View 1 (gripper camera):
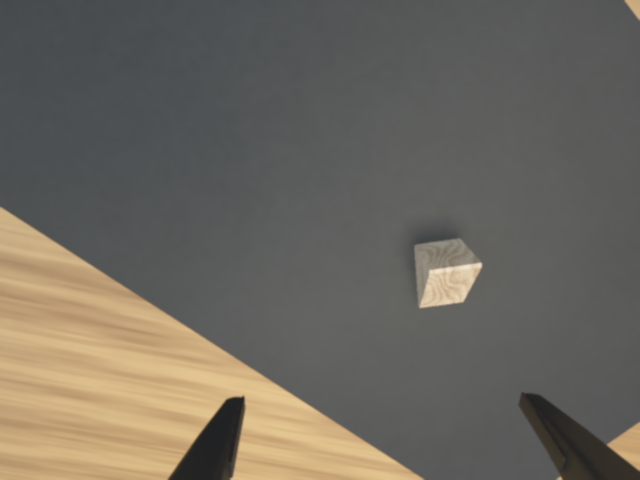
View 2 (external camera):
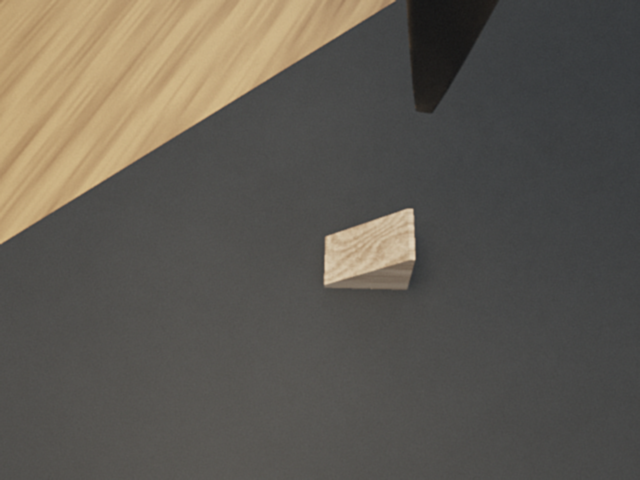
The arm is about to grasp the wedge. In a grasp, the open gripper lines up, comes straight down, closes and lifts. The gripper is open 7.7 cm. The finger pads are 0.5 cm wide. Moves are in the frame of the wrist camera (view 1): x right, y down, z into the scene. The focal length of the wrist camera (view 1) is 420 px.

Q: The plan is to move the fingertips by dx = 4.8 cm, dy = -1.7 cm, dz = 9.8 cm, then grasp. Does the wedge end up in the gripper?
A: Yes.

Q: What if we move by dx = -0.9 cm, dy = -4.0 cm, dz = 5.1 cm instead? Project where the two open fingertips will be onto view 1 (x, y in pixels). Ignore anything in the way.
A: (246, 251) and (437, 250)

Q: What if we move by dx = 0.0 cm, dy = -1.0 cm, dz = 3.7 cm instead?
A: (263, 335) and (472, 334)
